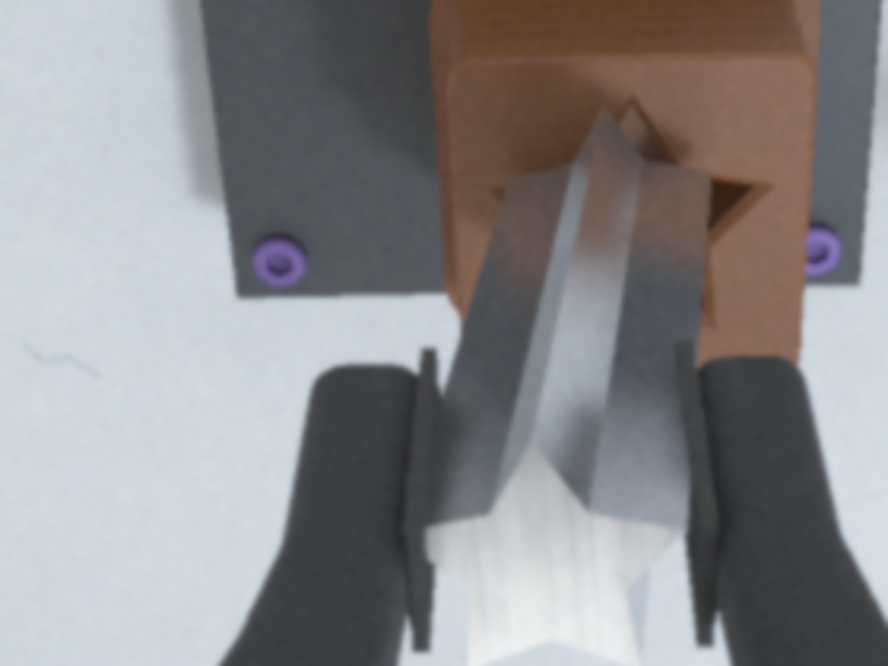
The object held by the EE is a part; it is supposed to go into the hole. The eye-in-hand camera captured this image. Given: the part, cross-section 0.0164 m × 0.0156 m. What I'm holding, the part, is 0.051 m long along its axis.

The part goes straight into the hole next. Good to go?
Not yet. Swing the part's back end 6° right and 4° to the far side, pivoting on its tip. Twist it 4° clockwise, as seen from its back end. Move the part 1.5 mm right and 3.3 mm to the far side. Then guide it straight in.
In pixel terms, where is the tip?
[611, 205]
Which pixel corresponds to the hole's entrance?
[631, 228]
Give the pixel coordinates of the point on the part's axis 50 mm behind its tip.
[547, 557]
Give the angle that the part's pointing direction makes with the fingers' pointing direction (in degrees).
7°
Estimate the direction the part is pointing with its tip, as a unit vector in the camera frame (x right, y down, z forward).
[0.11, -0.45, 0.88]
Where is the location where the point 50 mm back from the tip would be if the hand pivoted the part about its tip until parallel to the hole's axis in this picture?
[642, 603]
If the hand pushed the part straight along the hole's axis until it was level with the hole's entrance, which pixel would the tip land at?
[610, 194]
